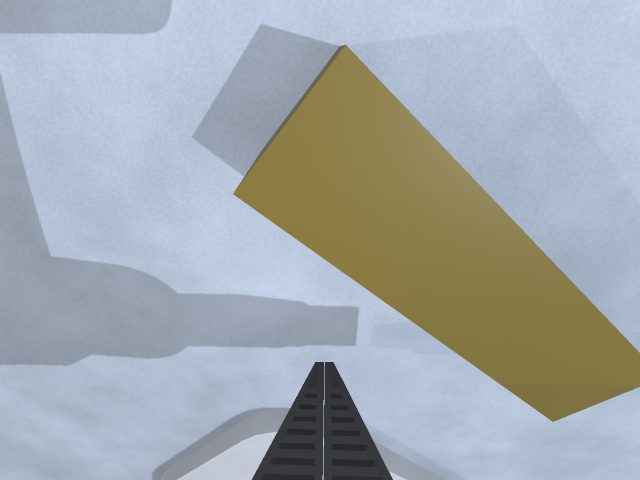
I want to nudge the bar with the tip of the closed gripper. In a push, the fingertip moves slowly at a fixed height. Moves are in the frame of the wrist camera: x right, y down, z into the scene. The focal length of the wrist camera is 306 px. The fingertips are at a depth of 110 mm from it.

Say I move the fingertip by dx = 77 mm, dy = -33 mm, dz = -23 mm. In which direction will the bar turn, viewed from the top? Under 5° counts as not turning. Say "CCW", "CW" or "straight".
CCW

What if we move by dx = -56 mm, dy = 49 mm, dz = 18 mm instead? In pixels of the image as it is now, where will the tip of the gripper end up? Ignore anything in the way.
[190, 472]
